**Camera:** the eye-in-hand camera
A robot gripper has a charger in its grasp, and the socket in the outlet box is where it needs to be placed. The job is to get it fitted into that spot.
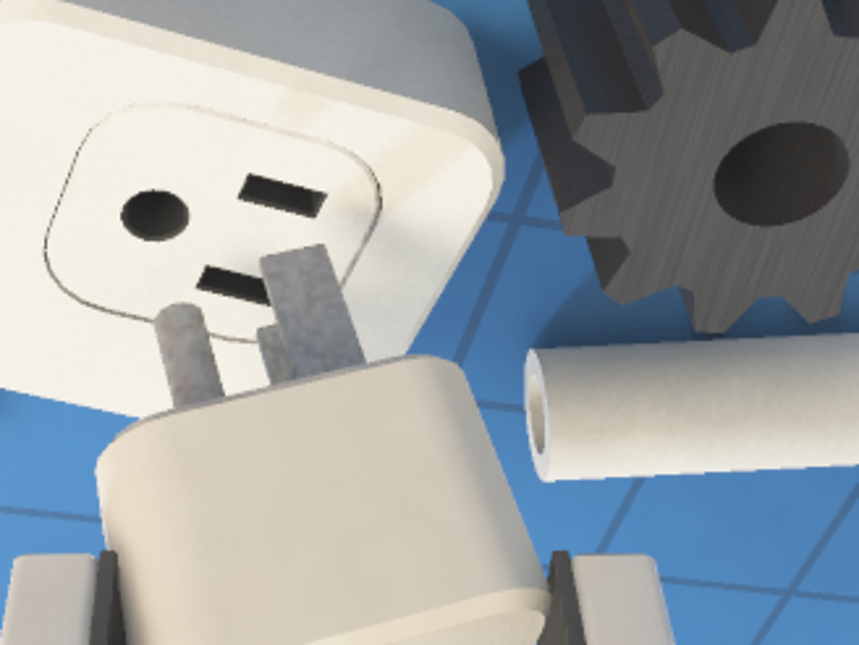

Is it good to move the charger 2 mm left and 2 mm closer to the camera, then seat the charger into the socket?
No. Swing the charger's tail end 13 degrees left and 14 degrees closer to the camera, pivoting on its tip. Turn it 21 degrees clockwise, as seen from its tail end. Then make that move, and push it straight in.
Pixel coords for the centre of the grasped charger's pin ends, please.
(236, 300)
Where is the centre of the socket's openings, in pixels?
(211, 230)
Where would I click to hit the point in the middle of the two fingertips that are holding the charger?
(331, 632)
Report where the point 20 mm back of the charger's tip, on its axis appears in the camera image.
(293, 493)
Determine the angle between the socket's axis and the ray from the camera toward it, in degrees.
42
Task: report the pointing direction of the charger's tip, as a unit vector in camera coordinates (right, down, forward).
[-0.27, -0.71, 0.65]
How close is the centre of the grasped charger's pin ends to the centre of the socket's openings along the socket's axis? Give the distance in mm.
8 mm
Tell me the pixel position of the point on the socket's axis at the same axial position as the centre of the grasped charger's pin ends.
(212, 287)
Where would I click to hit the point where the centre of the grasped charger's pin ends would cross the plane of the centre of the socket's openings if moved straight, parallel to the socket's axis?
(235, 242)
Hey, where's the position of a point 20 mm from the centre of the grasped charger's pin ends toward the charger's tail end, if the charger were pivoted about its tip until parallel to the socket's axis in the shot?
(241, 470)
